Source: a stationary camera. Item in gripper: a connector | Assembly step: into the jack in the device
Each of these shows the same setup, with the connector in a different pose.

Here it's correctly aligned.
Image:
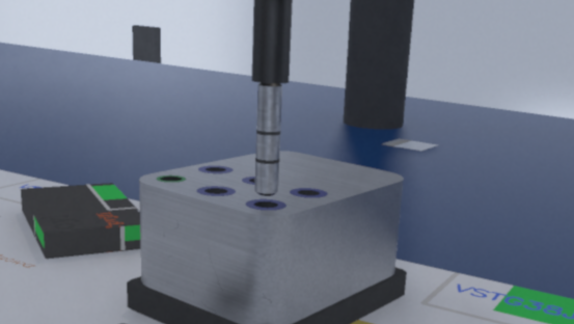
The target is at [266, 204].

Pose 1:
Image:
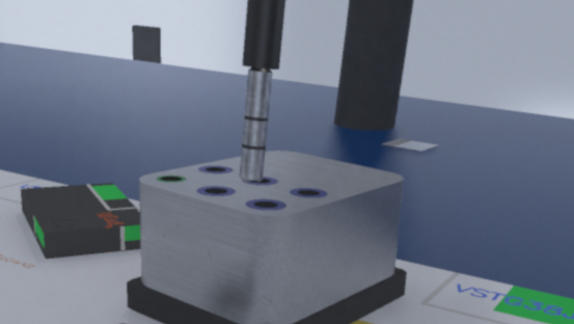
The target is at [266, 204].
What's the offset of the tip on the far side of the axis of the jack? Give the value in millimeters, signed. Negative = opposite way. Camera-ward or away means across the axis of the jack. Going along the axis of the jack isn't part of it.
+0.6
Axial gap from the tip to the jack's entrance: 6.3 mm

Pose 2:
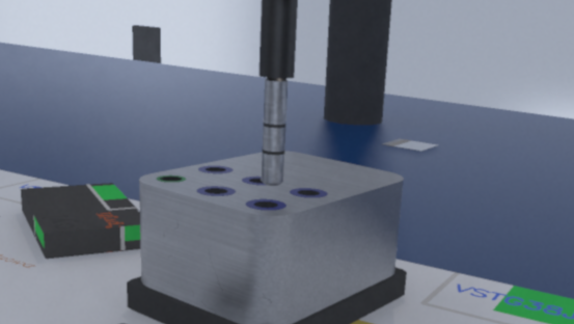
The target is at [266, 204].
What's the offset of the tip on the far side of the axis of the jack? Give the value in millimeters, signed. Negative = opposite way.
+10.9
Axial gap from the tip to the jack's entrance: 3.1 mm

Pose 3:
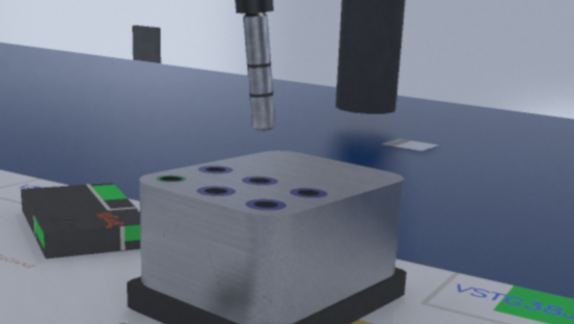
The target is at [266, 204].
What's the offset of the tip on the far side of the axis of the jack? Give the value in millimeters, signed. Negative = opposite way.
+2.7
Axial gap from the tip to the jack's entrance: 20.0 mm

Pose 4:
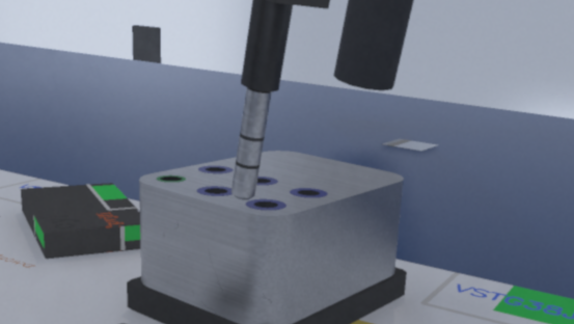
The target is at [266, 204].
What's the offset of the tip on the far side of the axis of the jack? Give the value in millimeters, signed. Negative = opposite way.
-3.6
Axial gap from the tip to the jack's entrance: 3.0 mm

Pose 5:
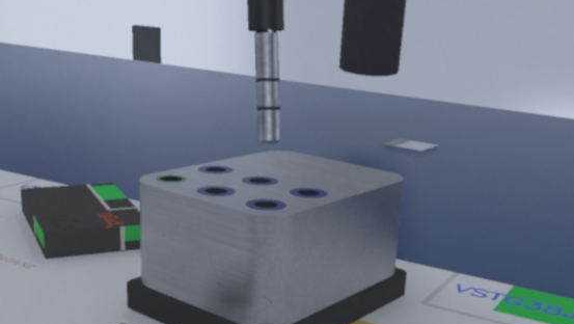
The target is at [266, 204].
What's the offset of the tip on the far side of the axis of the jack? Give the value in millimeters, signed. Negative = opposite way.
+7.1
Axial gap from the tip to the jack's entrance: 15.5 mm

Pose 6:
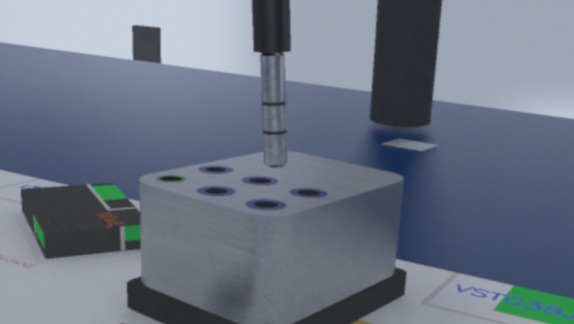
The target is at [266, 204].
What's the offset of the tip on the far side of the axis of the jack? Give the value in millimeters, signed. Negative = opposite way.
+1.2
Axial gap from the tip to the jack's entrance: 10.6 mm

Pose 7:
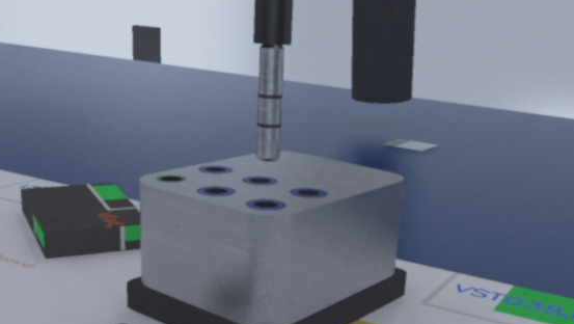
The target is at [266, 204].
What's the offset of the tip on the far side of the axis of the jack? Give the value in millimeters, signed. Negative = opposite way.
0.0
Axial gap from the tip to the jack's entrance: 12.4 mm
